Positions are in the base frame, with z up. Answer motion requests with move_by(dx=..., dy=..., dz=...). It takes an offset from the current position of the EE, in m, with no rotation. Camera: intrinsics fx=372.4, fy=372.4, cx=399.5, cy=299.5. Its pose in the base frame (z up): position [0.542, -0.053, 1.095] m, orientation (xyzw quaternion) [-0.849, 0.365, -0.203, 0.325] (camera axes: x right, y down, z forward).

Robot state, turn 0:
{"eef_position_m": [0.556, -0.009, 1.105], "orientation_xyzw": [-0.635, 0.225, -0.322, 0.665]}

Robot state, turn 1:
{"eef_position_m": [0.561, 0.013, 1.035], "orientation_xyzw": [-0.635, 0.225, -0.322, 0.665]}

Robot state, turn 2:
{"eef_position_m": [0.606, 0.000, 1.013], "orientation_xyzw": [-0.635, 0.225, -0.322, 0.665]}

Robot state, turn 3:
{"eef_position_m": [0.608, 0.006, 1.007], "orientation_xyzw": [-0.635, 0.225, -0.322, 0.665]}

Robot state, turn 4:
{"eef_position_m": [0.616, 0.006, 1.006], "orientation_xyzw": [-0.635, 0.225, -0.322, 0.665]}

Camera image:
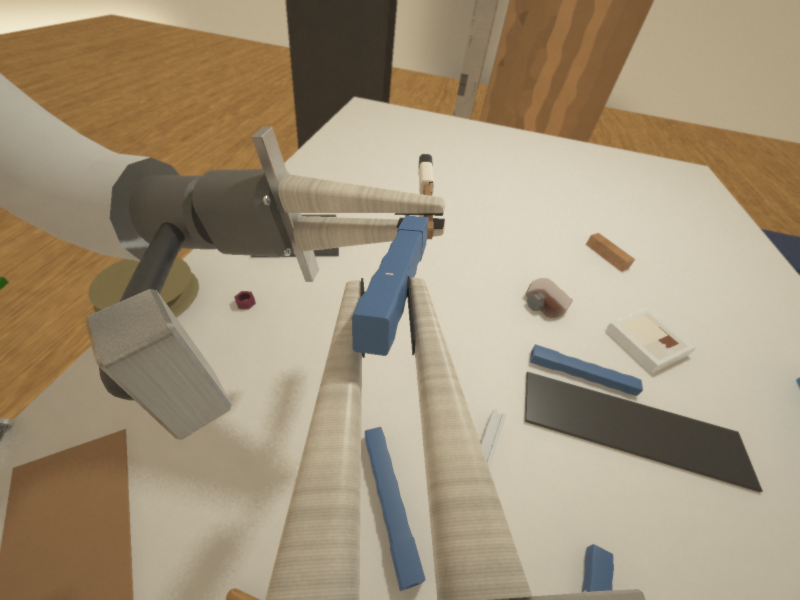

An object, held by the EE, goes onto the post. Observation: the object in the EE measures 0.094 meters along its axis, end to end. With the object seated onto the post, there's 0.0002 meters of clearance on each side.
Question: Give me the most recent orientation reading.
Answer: [-0.635, 0.225, -0.322, 0.665]
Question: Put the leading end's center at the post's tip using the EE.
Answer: move_by(dx=0.008, dy=-0.003, dz=-0.004)
